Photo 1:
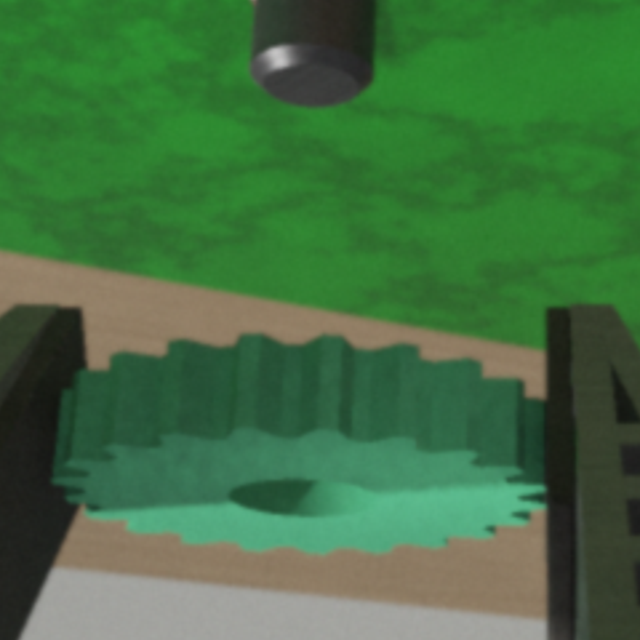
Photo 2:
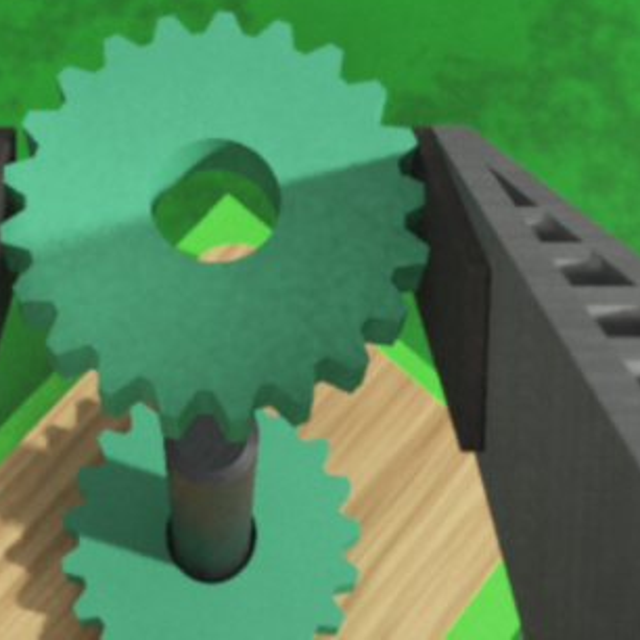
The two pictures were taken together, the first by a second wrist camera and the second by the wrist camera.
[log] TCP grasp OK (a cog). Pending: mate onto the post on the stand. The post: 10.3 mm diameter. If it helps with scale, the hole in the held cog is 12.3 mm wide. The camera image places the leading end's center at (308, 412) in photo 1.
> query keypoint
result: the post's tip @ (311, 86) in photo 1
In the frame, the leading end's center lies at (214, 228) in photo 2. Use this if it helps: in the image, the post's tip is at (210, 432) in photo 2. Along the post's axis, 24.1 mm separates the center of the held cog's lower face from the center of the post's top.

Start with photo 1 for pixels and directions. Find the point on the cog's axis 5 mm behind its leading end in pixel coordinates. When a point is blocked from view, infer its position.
(305, 471)
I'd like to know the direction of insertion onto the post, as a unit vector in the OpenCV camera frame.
[0.00, -0.91, 0.42]
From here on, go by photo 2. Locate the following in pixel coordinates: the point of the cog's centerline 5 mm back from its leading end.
(215, 208)
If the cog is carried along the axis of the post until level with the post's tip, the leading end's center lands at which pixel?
(214, 313)
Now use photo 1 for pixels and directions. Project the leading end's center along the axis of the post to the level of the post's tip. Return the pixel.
(322, 151)
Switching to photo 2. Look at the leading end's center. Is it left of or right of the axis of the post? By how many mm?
right, 0.4 mm
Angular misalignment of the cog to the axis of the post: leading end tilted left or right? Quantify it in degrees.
0°
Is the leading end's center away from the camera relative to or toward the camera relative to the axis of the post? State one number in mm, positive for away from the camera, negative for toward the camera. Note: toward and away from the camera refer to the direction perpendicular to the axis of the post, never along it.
12.7
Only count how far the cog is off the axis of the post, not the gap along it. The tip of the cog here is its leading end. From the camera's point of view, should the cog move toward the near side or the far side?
Toward the near side.
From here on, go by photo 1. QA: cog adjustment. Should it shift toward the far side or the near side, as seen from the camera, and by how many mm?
Near side, 12.7 mm
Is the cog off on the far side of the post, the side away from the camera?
Yes
